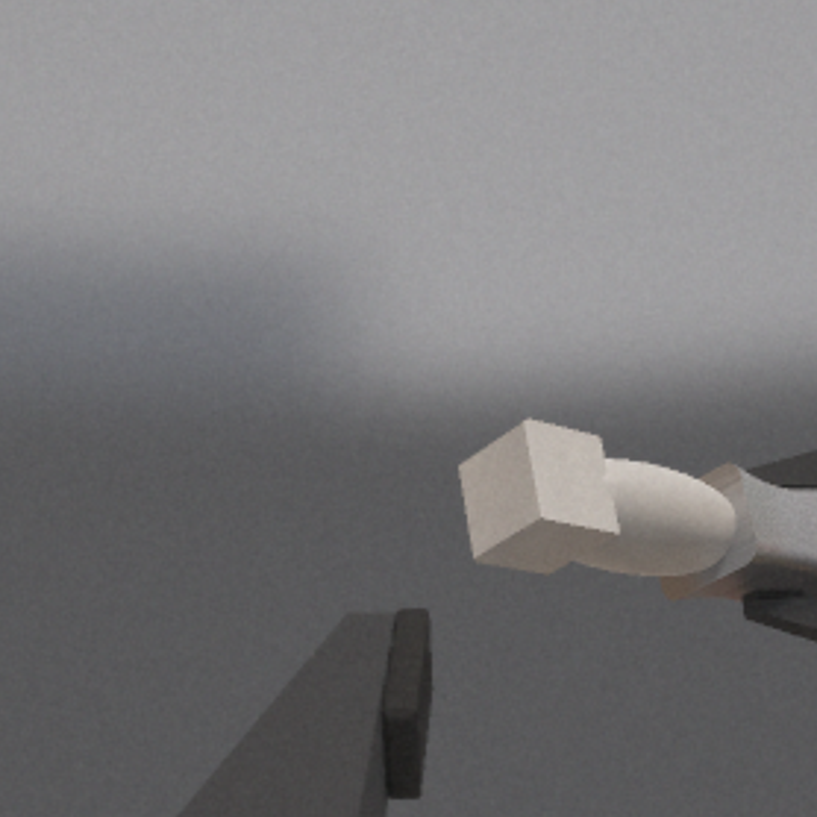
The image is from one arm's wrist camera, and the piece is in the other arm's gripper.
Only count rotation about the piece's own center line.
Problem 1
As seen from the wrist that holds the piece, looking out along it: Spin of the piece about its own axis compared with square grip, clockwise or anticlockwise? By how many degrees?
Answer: Clockwise, 10°

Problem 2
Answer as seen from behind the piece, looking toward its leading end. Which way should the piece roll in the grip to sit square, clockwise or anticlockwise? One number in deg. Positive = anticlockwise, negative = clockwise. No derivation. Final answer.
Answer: 10

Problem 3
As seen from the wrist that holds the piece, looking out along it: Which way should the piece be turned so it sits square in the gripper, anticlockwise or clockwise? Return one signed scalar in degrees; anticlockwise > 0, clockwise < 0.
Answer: 10

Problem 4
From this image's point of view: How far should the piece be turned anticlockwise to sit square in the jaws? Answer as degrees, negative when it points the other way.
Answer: -10
